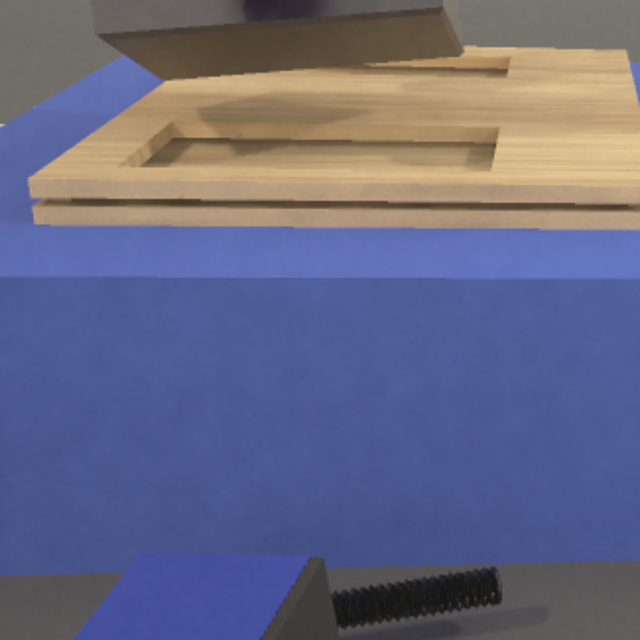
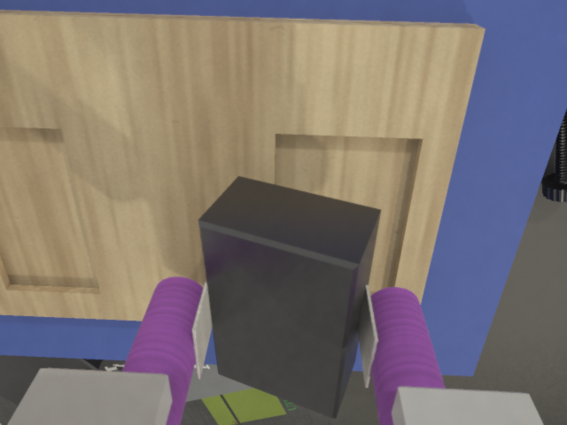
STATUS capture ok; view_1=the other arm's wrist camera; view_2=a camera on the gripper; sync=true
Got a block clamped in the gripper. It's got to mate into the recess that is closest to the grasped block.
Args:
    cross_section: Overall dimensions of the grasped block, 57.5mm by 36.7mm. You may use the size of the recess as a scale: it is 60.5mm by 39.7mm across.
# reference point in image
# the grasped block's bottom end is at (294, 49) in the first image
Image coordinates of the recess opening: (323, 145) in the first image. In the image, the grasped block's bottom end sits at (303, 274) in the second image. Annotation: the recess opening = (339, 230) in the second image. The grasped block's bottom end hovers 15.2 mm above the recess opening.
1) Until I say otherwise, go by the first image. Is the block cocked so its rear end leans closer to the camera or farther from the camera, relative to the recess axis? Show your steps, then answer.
If it were straight, the block would be seen about 82° from end-on
It's seen about 103° from end-on
Its rear end leans 103 - 82 = 21° farther from the camera, so its leading end points closer to the camera
Final answer: farther
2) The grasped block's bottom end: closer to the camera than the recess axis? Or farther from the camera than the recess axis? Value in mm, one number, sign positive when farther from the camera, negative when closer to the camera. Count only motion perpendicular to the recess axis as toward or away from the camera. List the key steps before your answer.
The first image: leading end at (294, 49), recess at (323, 145)
The second image: leading end at (303, 274), recess at (339, 230)
Let g be the gap along the axis, d the offset away from the first image's camera, and s the offset to the right in the first image
s ≈ -3.7 mm
In the first image it looks 17.1 mm out along the axis: 0.98 g + 0.2 d = 17.1
In the second image it looks -11.4 mm across the axis (right is positive): -1.0 d + 0.03 s = -11.4
Solving: g = 15.1 mm, d = 11.3 mm
Final answer: +11.3
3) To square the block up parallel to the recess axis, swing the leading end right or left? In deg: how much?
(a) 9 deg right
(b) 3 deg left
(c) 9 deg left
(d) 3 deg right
b
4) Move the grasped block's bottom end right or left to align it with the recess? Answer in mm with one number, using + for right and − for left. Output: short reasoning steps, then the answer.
Leading end at (294, 49), recess at (323, 145)
Gap along the axis ≈ 15.2 mm
Pushed straight in, it lands at (301, 133)
Its miss has a component of 21.4 px left
Scale that way ≈ 5.75 px/mm
Offset = 21.4 / 5.75 = 3.7 mm
Final answer: +3.7
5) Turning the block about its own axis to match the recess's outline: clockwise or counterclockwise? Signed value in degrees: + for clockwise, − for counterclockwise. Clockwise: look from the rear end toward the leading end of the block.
-1
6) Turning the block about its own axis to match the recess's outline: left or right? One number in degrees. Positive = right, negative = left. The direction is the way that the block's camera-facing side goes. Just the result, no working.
+1
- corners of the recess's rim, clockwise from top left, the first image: (116, 166), (171, 121), (500, 127), (491, 171)
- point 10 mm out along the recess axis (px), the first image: (319, 88)
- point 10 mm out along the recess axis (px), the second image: (341, 249)
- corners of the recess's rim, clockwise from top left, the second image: (275, 133), (422, 138), (390, 308), (272, 303)
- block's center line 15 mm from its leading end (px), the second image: (283, 312)
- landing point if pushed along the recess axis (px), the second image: (303, 243)
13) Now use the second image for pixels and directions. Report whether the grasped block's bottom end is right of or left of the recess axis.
left
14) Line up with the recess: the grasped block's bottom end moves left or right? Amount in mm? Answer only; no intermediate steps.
11.1 mm right
